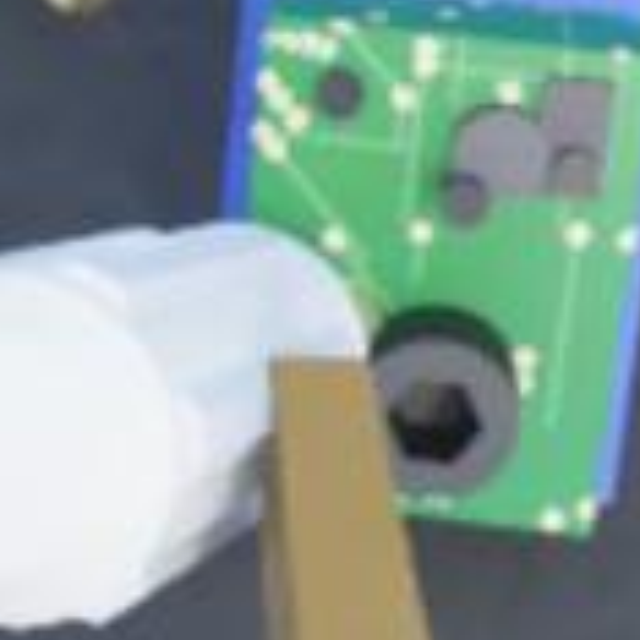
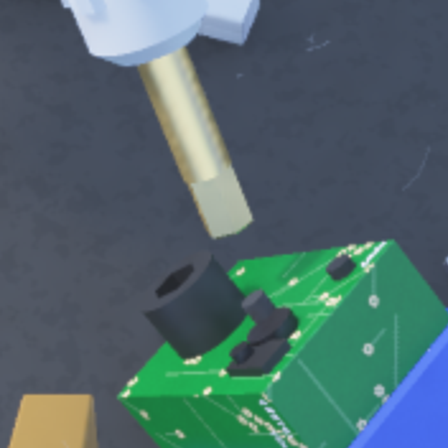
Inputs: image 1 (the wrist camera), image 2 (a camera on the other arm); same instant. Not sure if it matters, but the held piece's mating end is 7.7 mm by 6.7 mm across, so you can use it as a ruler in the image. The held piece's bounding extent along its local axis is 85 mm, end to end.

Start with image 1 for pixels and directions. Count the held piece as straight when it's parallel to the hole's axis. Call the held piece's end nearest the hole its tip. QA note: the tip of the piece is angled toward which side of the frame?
Right
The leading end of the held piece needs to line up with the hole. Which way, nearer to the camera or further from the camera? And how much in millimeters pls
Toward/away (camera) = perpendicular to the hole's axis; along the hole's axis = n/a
8.9 mm further
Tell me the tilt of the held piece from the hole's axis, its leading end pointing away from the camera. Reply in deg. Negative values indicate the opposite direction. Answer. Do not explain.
12
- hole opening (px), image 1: [434, 422]
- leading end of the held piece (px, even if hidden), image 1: [336, 318]
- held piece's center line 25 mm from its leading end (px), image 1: [263, 347]
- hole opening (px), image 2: [174, 280]
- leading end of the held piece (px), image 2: [230, 227]
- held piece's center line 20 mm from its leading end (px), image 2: [183, 111]
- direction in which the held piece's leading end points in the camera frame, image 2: [0.33, 0.83, 0.45]
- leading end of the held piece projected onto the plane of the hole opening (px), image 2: [239, 238]
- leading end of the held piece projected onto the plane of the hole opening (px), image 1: [337, 310]
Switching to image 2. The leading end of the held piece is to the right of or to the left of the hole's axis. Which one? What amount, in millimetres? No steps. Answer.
11.8 mm right
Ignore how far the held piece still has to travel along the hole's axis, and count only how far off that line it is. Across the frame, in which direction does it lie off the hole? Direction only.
right
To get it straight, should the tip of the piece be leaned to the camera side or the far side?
Lean it 6° to the camera side.
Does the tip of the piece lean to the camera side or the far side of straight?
It leans to the far side, by 6°.
